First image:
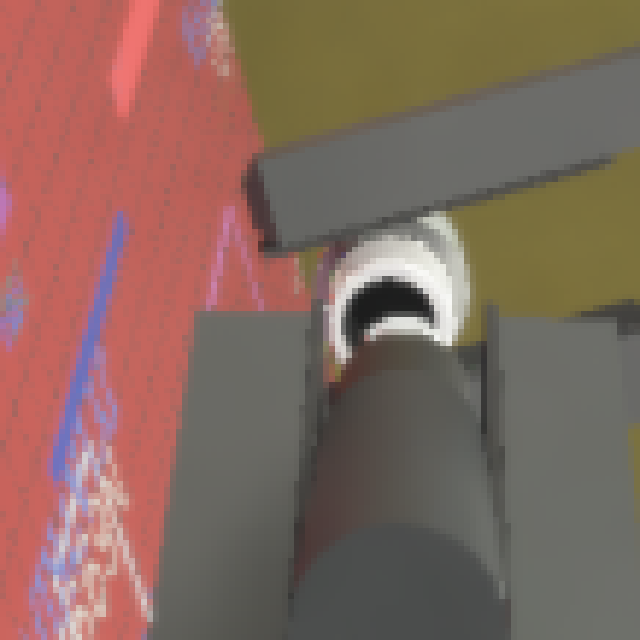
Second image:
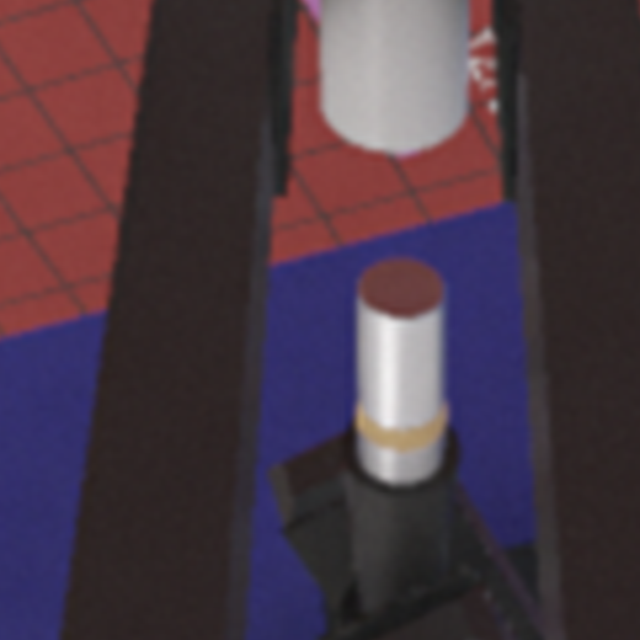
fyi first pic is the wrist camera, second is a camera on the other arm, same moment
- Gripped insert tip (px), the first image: x=403, y=359
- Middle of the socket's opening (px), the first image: x=389, y=325
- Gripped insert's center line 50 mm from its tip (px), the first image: x=400, y=503
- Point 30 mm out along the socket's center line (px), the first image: x=385, y=389
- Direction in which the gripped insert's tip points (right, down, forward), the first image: [0.08, -0.06, 1.00]
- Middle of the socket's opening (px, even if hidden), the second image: x=394, y=105
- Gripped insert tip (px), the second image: x=401, y=288
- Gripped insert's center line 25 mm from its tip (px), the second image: x=400, y=531
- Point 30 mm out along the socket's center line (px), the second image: x=394, y=418
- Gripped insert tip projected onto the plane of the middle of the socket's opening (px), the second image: x=401, y=116
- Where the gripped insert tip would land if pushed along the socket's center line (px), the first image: x=404, y=327
